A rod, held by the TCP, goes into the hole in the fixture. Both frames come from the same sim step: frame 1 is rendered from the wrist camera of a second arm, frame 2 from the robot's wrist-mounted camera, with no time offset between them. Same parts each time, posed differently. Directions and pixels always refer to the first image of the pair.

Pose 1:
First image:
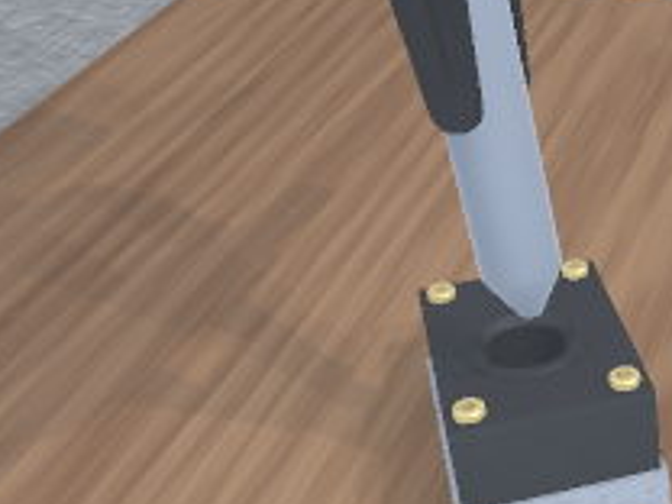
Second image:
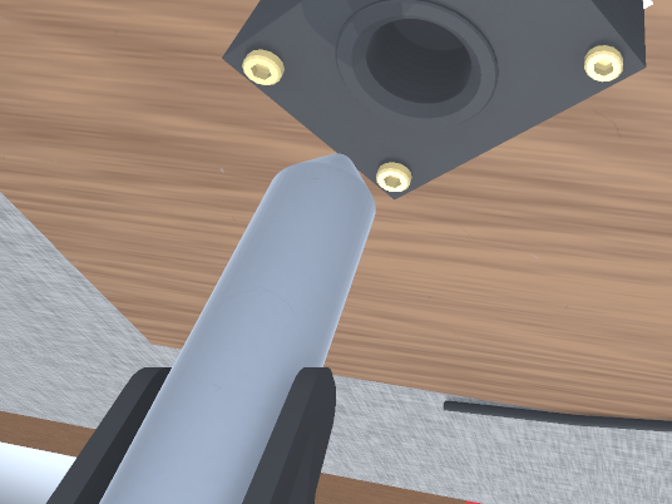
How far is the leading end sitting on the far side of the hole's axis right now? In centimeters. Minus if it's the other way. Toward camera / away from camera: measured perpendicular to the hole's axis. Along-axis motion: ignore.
-1.5
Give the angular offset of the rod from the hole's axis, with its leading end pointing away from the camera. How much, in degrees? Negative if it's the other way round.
-4
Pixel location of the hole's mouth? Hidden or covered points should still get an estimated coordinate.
(525, 339)

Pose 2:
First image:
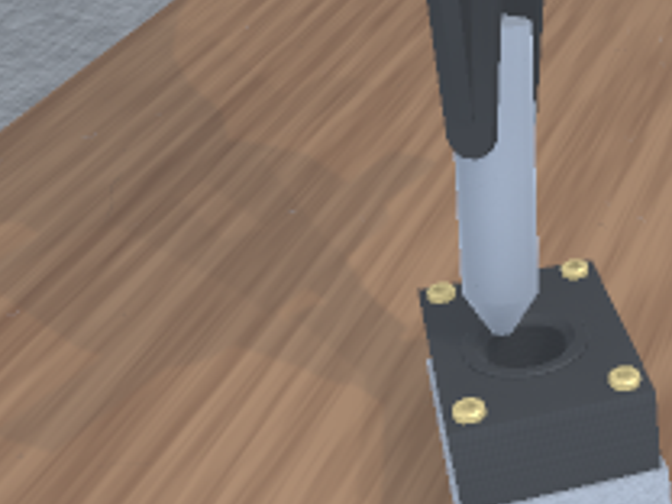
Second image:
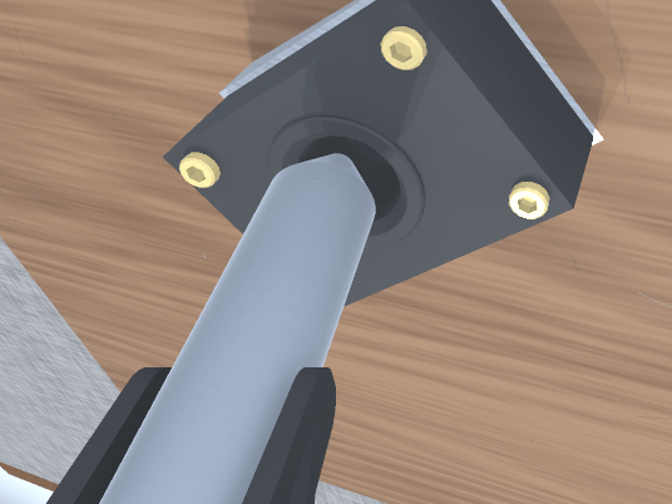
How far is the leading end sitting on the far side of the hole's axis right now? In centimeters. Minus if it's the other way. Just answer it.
0.3
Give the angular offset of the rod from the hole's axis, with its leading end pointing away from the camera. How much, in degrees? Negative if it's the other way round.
-7
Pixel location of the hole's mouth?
(525, 339)

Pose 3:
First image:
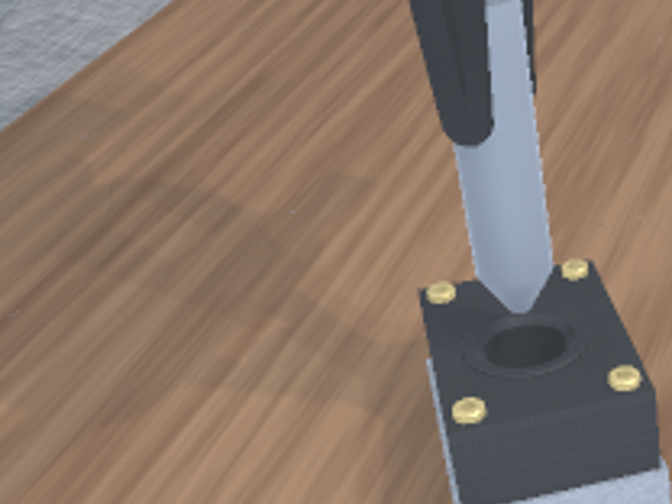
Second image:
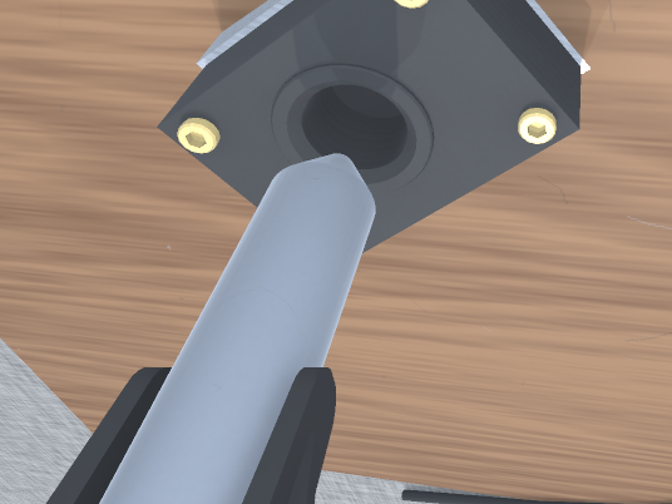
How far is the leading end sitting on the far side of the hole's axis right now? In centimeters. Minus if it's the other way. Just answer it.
0.0
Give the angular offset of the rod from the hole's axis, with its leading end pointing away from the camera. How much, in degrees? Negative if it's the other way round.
0
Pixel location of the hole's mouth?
(525, 339)
